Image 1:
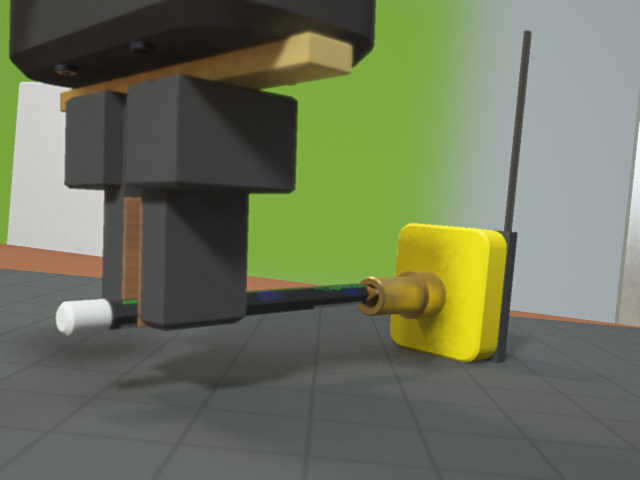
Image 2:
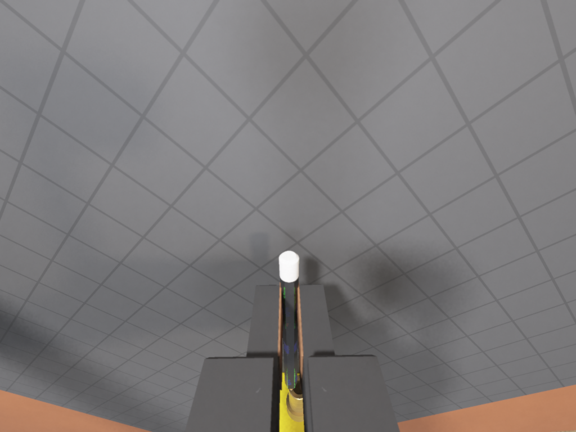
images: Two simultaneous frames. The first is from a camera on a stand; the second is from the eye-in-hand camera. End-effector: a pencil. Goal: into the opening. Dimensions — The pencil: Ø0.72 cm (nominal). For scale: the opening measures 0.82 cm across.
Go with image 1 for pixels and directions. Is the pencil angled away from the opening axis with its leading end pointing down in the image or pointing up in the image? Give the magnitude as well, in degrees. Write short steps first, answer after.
Leading end at (378, 292)
50 mm back along its center line: (262, 301)
If it were straight, that would be at (263, 294)
The difference has a component of 7.4 px down in the image
At about 3.65 px/mm, that's 7.4 / 3.65 = 2.0 mm
Its tail end leans asin(2.0 / 50) = 2° that way, so its leading end points up in the image
So: 2° up
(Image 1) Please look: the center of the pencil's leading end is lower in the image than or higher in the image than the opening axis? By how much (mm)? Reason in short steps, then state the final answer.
Leading end at (378, 292), opening at (369, 296)
Gap along the axis ≈ 1.5 mm
Pushed straight in, it lands at (381, 291)
Its miss has a component of 4.1 px up in the image
Scale that way ≈ 3.03 px/mm
Offset = 4.1 / 3.03 = 1.4 mm
So: 1.4 mm higher
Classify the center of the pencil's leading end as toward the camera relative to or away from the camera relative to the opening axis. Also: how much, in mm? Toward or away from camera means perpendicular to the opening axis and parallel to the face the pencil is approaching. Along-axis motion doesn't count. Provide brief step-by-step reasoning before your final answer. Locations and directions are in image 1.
Image 1: leading end at (378, 292), opening at (369, 296)
Image 2: leading end at (291, 389), opening at (299, 386)
Let g be the gap along the axis, d the offset away from image 1's camera, and s the offset downward in image 1
s ≈ -1.4 mm
In image 1 it looks -3.0 mm out along the axis: 0.64 g + 0.77 d = -3.0
In image 2 it looks -4.8 mm across the axis (right is positive): 0.98 d - 0.18 s = -4.8
Solving: g = 1.5 mm, d = -5.2 mm
So: 5.2 mm toward
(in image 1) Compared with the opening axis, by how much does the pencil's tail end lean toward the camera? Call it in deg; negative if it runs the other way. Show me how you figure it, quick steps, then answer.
If it were straight, the pencil would be seen about 39° from end-on
It's seen about 40° from end-on
Its tail end leans 40 - 39 = 1° away from the camera, so its leading end points toward the camera
So: -1
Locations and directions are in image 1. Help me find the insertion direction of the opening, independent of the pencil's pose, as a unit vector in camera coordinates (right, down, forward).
[0.69, 0.04, 0.72]
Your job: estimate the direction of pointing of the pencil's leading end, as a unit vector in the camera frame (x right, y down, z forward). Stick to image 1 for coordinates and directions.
[0.70, 0.00, 0.72]
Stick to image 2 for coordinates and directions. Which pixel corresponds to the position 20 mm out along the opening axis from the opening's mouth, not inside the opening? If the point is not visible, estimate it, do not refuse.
(299, 372)
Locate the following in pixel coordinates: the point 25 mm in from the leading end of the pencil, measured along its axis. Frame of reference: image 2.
(290, 368)
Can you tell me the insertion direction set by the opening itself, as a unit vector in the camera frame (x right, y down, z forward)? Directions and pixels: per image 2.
[0.02, 0.82, 0.58]
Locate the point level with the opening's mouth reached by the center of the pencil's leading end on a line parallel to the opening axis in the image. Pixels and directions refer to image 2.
(291, 390)
